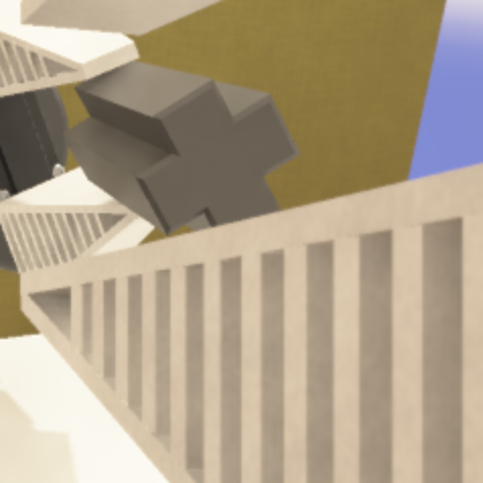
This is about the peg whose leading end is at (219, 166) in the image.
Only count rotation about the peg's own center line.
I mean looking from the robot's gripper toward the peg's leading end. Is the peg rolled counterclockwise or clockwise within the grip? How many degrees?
10° clockwise

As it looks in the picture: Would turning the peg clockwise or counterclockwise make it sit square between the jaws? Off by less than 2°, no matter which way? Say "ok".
Clockwise

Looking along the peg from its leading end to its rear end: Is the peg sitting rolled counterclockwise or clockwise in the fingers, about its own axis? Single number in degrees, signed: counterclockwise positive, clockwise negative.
10
